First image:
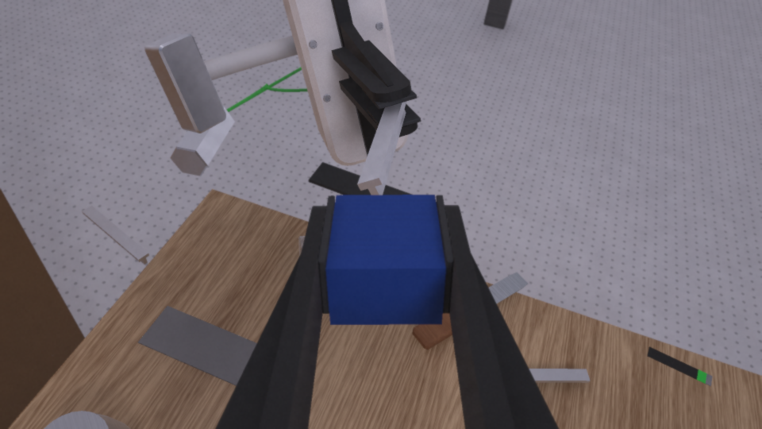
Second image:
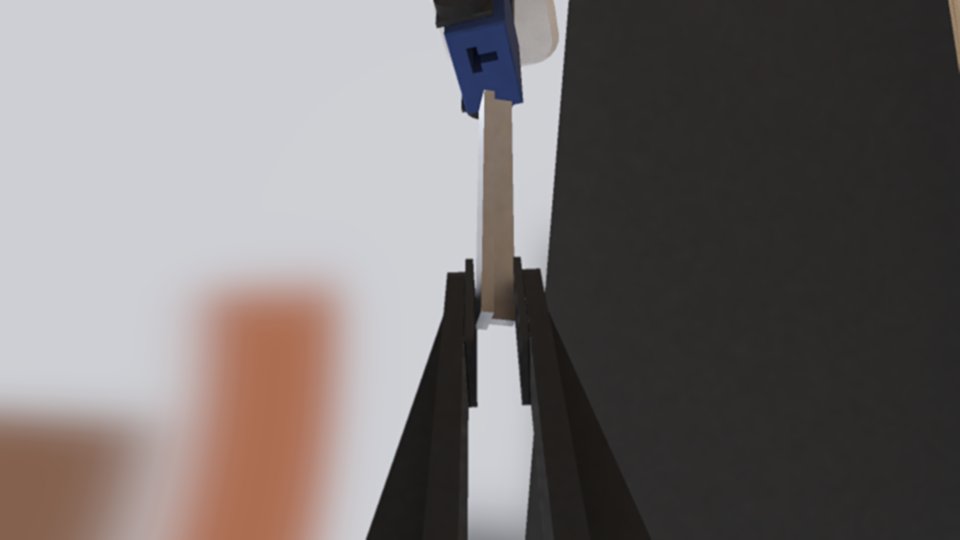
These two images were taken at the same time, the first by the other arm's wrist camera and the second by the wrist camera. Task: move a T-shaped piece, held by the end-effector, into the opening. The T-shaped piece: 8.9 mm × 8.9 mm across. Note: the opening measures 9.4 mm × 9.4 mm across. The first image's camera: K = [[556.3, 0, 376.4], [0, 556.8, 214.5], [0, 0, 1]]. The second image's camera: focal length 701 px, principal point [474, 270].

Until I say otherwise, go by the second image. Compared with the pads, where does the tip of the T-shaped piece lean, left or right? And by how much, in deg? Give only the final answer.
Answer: Right, 2°
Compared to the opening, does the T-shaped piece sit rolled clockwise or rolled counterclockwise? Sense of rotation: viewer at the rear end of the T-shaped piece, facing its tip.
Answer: Clockwise
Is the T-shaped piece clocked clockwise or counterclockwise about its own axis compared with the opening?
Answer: Clockwise
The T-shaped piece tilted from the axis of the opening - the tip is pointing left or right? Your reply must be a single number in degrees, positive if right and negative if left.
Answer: 1
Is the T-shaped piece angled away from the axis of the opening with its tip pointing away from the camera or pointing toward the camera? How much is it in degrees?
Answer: Toward, 9°
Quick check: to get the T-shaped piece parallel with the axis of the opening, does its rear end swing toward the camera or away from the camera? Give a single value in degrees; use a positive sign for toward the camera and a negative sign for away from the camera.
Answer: 9
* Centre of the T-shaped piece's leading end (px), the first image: [373, 190]
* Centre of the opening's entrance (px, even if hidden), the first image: [371, 221]
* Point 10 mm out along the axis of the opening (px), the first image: [371, 205]
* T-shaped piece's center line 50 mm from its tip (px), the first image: [392, 128]
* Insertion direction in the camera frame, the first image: [-0.01, 0.54, -0.84]
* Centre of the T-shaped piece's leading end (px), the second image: [496, 103]
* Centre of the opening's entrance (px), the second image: [483, 58]
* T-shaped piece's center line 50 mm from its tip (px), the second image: [496, 239]
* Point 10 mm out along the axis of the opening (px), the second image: [483, 75]
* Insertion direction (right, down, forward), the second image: [0.00, -0.74, 0.67]
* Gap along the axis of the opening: 26.1 mm
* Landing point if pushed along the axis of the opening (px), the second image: [494, 56]
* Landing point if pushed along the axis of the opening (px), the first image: [371, 230]
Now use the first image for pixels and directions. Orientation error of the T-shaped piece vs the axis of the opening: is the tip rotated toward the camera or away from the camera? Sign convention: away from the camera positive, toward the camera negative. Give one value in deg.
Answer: 3
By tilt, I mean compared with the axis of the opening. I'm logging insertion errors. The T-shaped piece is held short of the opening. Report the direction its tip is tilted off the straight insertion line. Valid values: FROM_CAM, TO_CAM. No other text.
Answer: FROM_CAM
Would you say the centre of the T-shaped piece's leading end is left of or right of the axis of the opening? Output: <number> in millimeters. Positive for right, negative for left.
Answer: 0.3
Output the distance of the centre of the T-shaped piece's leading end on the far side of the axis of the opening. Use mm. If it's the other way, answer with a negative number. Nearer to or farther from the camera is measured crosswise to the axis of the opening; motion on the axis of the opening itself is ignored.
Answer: 3.8
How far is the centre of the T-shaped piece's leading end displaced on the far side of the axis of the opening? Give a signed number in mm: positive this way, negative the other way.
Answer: 3.8
